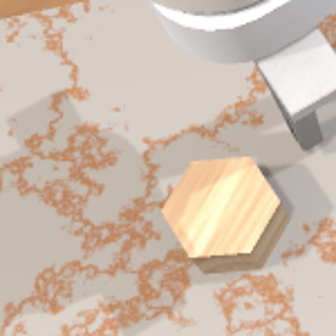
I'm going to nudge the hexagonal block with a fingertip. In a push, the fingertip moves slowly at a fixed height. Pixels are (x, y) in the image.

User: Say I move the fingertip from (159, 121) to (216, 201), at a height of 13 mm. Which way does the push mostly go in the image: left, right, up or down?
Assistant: down

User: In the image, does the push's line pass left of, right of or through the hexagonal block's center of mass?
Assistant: Through it

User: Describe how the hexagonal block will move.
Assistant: It slides along with almost no turn.
